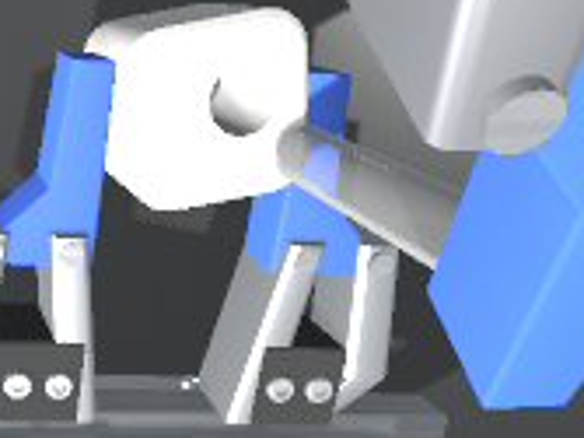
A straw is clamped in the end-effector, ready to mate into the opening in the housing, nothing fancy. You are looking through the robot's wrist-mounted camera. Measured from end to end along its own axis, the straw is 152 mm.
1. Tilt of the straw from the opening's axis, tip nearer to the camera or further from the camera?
Further
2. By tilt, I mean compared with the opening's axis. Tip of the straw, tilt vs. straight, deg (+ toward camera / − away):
-4°
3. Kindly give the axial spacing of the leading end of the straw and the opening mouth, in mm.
4.0
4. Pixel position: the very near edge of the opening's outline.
x=212, y=86
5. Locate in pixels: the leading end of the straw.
x=302, y=153
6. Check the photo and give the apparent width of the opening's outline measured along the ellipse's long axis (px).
79
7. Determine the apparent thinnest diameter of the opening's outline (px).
67
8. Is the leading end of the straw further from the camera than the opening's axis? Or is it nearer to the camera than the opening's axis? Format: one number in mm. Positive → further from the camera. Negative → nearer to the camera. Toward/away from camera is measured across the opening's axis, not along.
12.0
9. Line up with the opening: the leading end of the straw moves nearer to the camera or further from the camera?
Nearer
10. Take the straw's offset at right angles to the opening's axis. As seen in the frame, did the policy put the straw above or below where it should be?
Below
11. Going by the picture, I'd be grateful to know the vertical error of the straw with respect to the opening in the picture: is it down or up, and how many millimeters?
Down, 4.8 mm
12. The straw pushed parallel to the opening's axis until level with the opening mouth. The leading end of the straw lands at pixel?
x=293, y=149
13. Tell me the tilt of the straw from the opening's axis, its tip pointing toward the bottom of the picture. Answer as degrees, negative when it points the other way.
-2
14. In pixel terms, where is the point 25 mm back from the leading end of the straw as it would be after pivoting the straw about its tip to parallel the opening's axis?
x=374, y=183
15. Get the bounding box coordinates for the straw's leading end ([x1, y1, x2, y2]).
[275, 125, 330, 181]
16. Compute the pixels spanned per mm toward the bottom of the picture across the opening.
6.4
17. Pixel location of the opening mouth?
x=244, y=99
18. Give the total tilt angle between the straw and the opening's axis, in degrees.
4
